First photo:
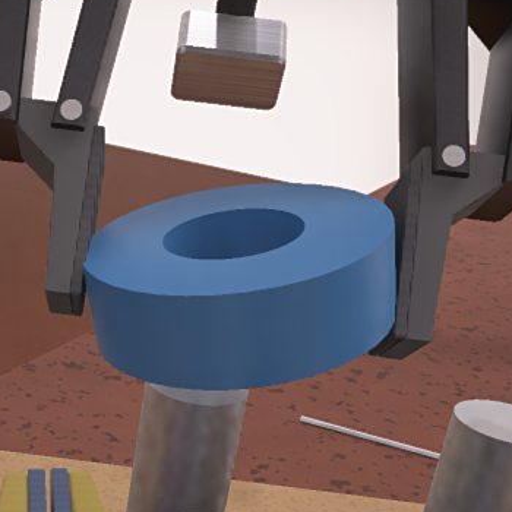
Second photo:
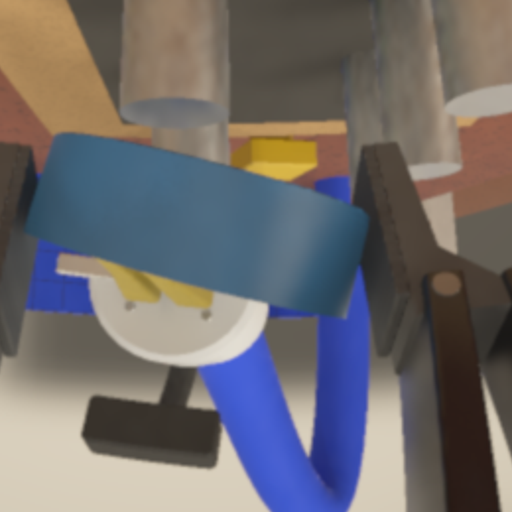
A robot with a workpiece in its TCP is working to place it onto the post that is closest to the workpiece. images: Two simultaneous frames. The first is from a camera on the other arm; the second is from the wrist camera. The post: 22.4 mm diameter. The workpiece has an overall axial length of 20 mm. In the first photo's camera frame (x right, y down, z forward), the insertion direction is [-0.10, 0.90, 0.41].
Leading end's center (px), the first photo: (241, 319)
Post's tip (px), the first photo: (197, 383)
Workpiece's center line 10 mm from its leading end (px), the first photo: (236, 276)
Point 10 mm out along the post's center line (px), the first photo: (204, 341)
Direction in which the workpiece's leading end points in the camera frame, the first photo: [0.17, 0.87, 0.46]
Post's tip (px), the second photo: (174, 114)
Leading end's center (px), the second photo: (210, 182)
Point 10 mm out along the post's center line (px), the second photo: (174, 161)
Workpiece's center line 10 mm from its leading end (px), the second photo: (196, 231)
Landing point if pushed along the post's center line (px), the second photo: (209, 110)
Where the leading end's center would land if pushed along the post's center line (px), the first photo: (229, 382)
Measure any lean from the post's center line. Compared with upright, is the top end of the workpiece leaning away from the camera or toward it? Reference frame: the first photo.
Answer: toward
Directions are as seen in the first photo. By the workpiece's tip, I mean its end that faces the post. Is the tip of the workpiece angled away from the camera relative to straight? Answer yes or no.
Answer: yes
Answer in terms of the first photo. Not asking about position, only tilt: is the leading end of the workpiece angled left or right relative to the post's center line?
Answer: Right
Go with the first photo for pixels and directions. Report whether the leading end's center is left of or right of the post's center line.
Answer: Right
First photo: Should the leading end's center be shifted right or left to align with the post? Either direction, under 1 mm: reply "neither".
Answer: Left
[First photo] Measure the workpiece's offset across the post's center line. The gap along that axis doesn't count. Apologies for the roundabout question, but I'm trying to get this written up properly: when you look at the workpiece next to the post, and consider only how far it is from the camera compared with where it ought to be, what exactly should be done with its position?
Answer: Move it closer to the camera
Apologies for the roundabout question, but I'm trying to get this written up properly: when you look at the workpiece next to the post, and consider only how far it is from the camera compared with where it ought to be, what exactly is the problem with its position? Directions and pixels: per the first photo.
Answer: It's too far from the camera
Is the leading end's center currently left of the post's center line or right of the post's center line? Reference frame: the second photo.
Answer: Right
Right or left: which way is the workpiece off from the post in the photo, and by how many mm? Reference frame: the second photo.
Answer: Right, 7.1 mm
